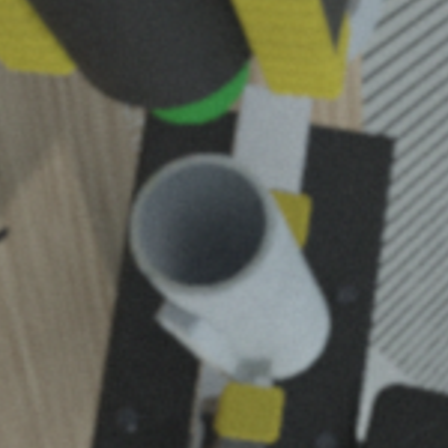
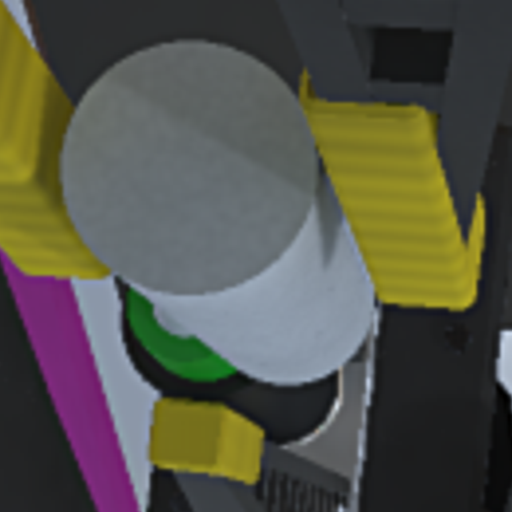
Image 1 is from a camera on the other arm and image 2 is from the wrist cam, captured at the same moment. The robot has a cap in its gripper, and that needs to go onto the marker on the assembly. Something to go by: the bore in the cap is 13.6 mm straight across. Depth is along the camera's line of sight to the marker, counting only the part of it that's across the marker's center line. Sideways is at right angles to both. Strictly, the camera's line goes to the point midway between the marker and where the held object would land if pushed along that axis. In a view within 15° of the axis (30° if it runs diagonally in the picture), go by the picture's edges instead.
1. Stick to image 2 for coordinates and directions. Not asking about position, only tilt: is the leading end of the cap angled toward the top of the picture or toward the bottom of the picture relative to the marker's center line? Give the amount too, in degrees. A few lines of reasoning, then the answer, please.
Leading end at [288, 299]
50 mm back along its center line: [189, 168]
If it were straight, that would be at [189, 168]
The difference has a component of 0.0 px toward the top of the picture
At about 16.29 px/mm, that's 0.0 / 16.29 = 0.0 mm
Its rear end leans asin(0.0 / 50) = 0° that way
Answer: 0 deg

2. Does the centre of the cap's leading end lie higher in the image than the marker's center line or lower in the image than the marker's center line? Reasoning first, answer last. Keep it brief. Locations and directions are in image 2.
Leading end at [288, 299], marker at [171, 292]
Gap along the axis ≈ 6.1 mm
Pushed straight on, it lands at [296, 309]
Its miss has a component of 16.8 px toward the bottom of the picture
Scale that way ≈ 10.53 px/mm
Offset = 16.8 / 10.53 = 1.6 mm
Answer: Lower

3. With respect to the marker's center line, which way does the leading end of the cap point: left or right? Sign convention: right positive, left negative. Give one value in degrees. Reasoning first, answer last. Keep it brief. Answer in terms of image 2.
Leading end at [288, 299]
50 mm back along its center line: [189, 168]
If it were straight, that would be at [189, 168]
The difference has a component of 0.0 px right
At about 16.44 px/mm, that's 0.0 / 16.44 = 0.0 mm
Its rear end leans asin(0.0 / 50) = 0° that way
Answer: 0

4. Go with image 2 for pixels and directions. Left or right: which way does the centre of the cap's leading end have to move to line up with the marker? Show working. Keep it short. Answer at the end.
Leading end at [288, 299], marker at [171, 292]
Gap along the axis ≈ 6.1 mm
Pushed straight on, it lands at [296, 309]
Its miss has a component of 124.9 px right
Scale that way ≈ 10.59 px/mm
Offset = 124.9 / 10.59 = 11.8 mm
Answer: Left
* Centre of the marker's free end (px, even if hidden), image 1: [206, 96]
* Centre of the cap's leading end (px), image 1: [202, 224]
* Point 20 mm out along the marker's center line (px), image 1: [240, 160]
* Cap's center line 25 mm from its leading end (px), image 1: [243, 281]
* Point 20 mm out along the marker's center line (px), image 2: [125, 253]
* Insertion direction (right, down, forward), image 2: [0.00, 0.04, 1.00]
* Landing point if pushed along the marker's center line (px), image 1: [190, 206]
